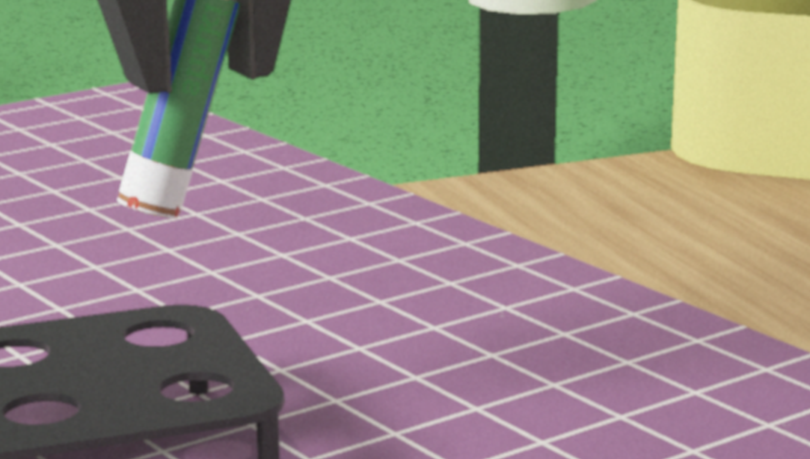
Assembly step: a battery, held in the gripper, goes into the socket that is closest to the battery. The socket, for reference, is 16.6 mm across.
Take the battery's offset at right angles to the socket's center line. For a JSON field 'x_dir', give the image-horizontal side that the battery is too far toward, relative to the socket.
left
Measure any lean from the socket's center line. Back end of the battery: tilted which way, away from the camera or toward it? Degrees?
Away from the camera, 9.3°
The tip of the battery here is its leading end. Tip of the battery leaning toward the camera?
Yes
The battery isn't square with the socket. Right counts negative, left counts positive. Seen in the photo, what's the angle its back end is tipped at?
-18.7°
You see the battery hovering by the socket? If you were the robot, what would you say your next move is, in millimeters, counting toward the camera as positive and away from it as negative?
-8.1 mm
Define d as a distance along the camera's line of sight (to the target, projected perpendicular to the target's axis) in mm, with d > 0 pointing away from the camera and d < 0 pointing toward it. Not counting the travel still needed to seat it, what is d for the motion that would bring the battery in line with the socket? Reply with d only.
8.1
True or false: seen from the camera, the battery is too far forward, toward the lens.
True
